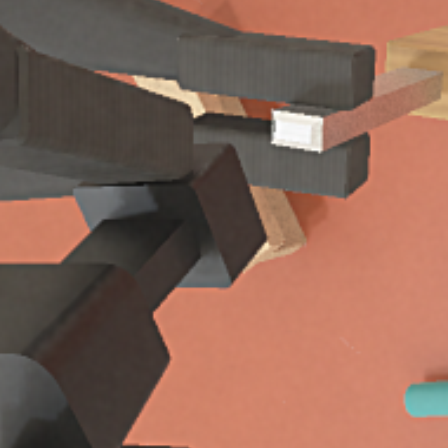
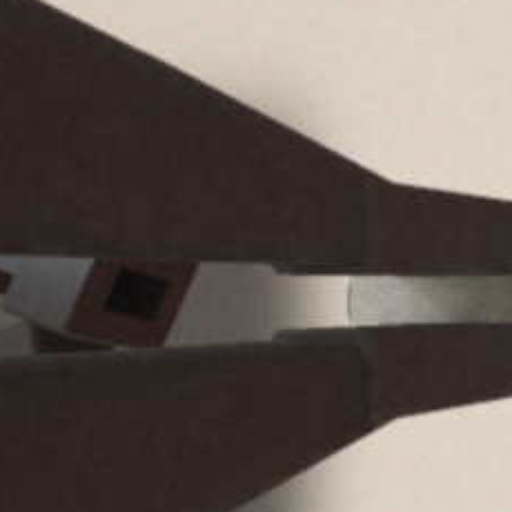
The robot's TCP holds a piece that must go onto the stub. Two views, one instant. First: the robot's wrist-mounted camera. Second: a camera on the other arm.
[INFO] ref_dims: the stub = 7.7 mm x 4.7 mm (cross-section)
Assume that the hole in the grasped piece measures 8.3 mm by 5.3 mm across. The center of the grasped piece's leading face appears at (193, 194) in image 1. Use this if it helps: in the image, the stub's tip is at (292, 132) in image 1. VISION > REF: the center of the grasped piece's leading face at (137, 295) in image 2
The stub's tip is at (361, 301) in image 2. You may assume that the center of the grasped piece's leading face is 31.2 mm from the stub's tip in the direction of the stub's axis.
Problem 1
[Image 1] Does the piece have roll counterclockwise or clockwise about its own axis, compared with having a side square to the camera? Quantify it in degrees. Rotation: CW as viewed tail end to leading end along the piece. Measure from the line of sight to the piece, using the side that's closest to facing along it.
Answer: 35° clockwise

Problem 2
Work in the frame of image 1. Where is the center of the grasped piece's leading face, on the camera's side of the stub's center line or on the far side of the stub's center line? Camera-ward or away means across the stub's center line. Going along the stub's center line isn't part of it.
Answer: Camera's side

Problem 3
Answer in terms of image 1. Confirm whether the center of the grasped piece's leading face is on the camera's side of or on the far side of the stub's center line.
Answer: Camera's side

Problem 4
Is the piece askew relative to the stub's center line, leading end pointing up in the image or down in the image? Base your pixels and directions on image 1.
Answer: Up

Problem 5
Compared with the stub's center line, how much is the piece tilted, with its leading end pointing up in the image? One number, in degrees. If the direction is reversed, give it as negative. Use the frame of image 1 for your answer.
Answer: 17

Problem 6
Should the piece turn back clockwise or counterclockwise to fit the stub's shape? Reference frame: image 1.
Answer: clockwise

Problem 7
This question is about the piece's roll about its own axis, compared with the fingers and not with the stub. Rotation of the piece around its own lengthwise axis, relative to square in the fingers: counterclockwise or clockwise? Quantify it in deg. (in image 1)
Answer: 2° clockwise

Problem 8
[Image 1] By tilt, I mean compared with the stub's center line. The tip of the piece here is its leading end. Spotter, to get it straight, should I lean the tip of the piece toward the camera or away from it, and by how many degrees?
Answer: Away from the camera, 8°

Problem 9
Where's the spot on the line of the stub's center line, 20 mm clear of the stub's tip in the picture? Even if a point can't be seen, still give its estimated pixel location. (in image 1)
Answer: (218, 160)

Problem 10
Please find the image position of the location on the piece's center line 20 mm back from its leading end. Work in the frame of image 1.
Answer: (93, 300)

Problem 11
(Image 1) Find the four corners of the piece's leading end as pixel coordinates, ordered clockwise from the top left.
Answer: (115, 146), (234, 140), (271, 241), (156, 242)

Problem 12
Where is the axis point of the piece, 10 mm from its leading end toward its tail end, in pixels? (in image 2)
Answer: (70, 269)

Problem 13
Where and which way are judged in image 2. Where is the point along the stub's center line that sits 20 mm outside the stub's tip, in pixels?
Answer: (200, 303)

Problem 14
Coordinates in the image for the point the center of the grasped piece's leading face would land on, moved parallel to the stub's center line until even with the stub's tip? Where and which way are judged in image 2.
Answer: (378, 291)

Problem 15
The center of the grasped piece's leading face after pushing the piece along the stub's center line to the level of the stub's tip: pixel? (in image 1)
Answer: (314, 143)
